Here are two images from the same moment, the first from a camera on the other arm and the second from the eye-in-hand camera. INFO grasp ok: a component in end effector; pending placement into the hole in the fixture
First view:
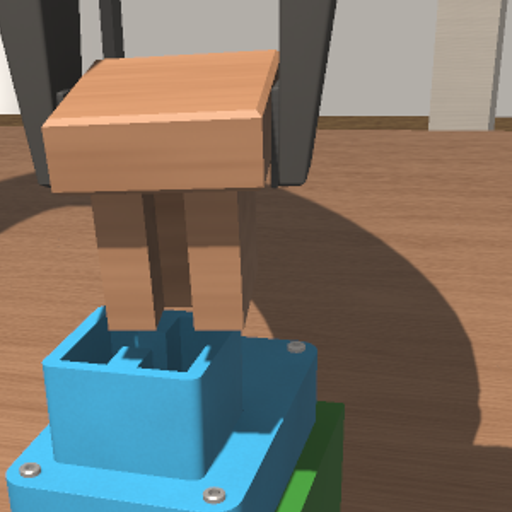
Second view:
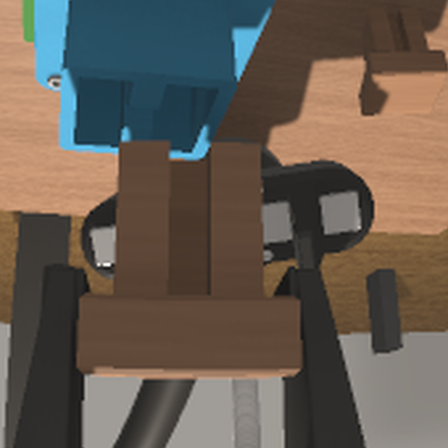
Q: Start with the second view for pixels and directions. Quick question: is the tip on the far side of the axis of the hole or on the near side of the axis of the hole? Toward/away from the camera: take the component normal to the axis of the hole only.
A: Far side
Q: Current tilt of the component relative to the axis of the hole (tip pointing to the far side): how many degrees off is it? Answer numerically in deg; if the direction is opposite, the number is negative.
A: -7
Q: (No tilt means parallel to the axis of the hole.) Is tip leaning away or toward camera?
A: toward
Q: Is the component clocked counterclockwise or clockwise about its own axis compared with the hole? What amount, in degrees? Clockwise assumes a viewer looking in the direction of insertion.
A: Counterclockwise, 8°
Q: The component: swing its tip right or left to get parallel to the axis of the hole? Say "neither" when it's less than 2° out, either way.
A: neither
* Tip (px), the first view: [186, 298]
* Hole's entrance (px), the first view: [144, 339]
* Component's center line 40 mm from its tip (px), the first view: [169, 96]
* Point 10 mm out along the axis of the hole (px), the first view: [141, 294]
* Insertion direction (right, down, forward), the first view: [0.07, 0.87, 0.49]
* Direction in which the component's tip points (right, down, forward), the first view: [0.11, 0.81, 0.58]
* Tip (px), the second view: [186, 165]
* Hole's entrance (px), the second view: [140, 118]
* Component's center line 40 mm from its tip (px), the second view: [184, 364]
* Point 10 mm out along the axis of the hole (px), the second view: [140, 161]
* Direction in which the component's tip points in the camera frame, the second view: [0.02, -0.94, 0.33]
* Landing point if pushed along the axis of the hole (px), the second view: [186, 123]
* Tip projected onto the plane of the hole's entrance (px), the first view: [188, 343]
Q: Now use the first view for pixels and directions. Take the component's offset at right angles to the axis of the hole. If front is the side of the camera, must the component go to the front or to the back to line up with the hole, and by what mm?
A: To the back, 3.7 mm.
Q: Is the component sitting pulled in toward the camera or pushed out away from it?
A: Pulled in toward the camera, 3.7 mm.
